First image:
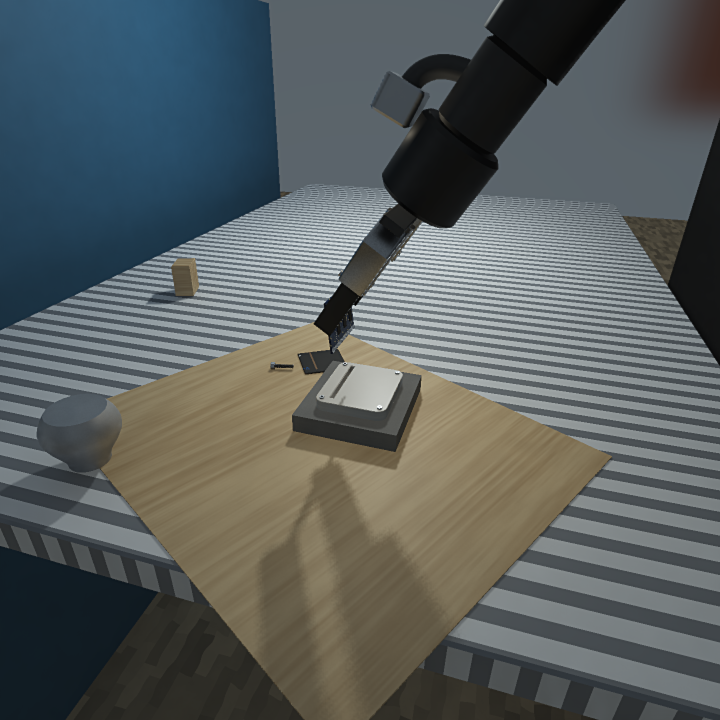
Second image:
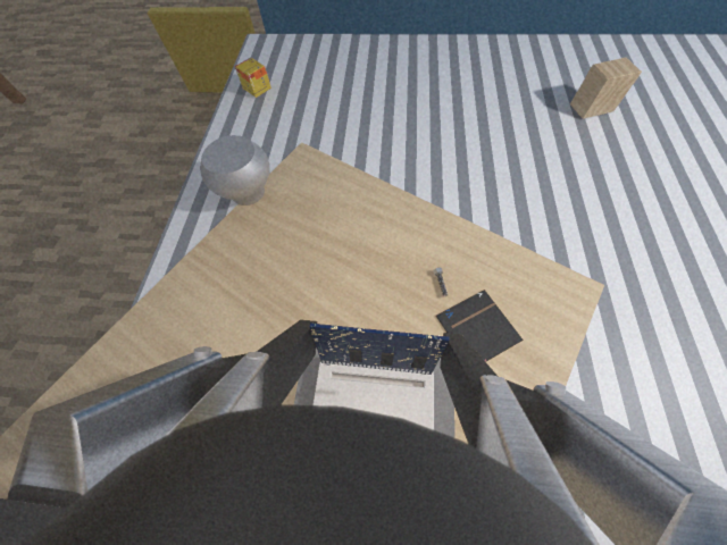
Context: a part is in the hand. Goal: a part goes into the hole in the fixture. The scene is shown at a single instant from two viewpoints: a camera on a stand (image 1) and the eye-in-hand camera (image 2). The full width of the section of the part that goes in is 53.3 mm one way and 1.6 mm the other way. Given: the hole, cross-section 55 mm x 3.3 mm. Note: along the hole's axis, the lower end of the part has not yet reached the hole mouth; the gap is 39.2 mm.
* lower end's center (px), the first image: (343, 340)
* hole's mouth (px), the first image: (342, 381)
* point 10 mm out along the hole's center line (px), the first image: (342, 370)
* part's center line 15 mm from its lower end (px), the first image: (341, 323)
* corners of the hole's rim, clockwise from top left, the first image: (351, 365), (354, 366), (333, 397), (329, 397)
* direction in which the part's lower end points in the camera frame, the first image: [0.10, 0.90, 0.42]
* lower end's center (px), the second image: (375, 367)
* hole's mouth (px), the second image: (377, 379)
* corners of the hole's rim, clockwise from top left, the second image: (331, 372), (424, 381), (423, 387), (330, 378)
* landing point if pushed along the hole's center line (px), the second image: (376, 380)
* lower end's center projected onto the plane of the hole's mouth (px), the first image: (343, 381)

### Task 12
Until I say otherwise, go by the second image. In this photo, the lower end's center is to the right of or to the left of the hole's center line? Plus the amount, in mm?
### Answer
left, 0.5 mm

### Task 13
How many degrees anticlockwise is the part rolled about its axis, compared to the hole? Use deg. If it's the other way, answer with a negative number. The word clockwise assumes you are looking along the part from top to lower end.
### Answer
-0.5

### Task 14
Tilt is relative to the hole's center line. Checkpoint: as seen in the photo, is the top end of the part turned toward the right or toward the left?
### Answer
right

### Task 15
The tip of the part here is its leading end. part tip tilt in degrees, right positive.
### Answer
-1.9

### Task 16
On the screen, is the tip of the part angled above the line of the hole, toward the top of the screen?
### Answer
No

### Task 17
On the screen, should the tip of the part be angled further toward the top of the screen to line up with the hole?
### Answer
Yes
